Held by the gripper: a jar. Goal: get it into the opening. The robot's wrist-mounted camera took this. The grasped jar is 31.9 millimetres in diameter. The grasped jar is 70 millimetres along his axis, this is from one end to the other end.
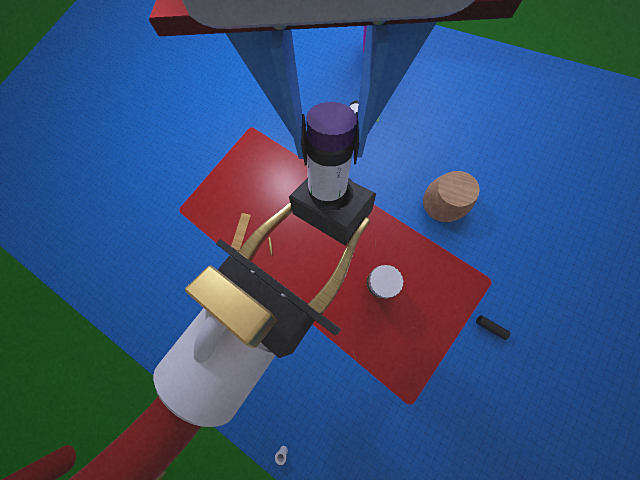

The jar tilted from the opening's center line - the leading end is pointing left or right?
left
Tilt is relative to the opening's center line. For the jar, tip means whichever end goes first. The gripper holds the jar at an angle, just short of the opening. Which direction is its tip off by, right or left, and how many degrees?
Left, 3 degrees
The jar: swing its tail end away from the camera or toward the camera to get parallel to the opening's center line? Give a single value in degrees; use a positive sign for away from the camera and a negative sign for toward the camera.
3
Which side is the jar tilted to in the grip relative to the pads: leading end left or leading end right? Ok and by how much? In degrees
left, 3°
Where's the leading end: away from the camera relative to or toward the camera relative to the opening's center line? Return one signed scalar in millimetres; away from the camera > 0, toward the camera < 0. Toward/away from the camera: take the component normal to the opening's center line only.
-1.4
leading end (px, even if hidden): [327, 191]
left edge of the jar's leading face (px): [310, 191]
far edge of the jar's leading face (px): [327, 179]
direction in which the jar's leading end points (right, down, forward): [-0.01, 0.45, 0.89]
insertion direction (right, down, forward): [0.05, 0.49, 0.87]
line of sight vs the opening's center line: 41°
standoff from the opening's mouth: 3.7 mm
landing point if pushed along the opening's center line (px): [327, 194]
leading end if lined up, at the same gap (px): [332, 190]
